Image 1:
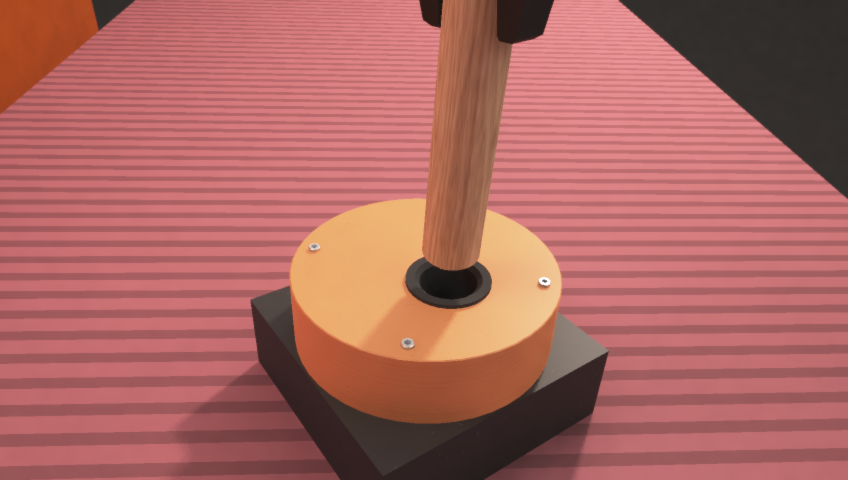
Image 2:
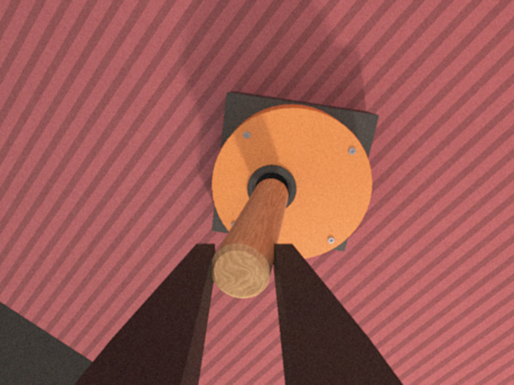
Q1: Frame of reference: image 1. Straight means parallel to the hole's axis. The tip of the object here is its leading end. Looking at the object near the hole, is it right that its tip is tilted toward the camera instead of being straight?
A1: No

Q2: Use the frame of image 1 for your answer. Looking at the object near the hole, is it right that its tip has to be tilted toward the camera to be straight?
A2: Yes

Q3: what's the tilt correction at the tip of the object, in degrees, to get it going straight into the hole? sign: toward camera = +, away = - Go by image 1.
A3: +5°

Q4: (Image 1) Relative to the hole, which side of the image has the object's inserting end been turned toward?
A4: Left

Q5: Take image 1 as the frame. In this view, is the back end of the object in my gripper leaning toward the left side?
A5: No

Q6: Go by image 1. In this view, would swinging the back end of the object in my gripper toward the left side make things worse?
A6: No
